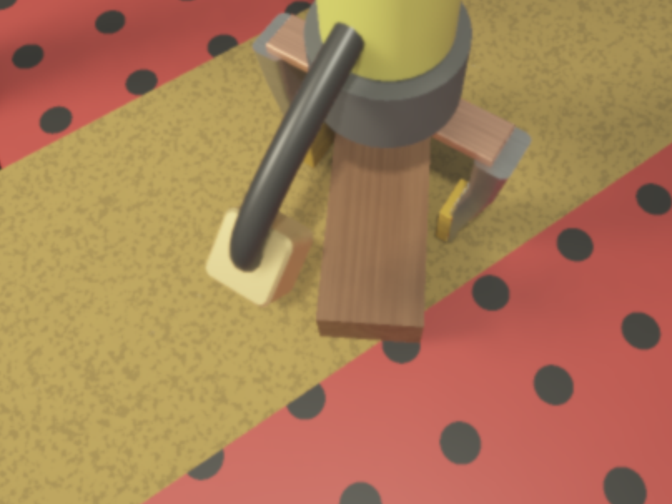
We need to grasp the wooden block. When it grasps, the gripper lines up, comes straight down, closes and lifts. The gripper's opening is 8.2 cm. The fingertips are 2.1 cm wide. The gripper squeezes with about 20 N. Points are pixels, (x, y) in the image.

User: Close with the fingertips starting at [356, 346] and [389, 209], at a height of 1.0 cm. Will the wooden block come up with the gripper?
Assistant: No.
